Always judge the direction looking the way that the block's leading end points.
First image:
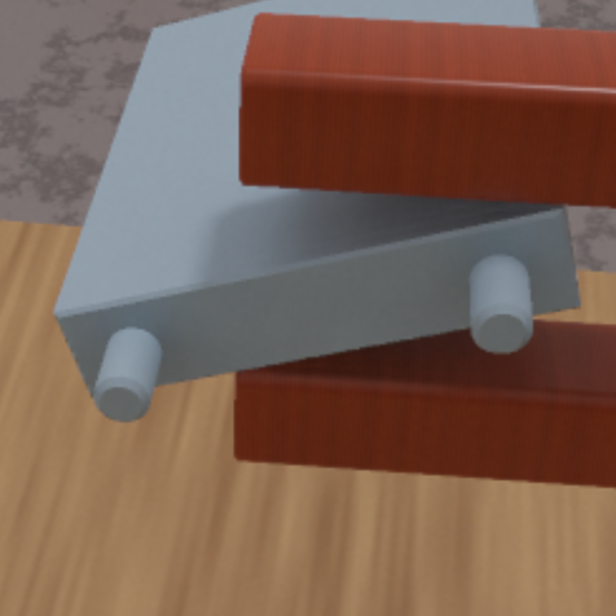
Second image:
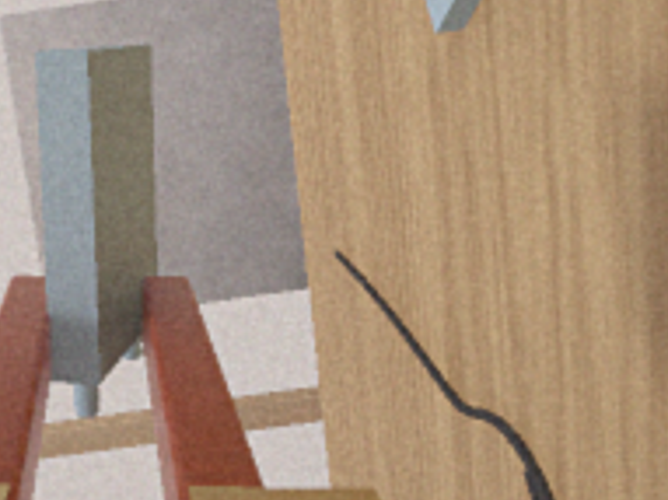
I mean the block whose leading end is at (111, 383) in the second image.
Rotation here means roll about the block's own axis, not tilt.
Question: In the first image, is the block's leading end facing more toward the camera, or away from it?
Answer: toward

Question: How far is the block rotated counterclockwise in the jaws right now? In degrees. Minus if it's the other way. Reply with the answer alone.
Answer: -18

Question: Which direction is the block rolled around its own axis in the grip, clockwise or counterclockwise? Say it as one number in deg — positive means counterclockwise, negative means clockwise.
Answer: -18
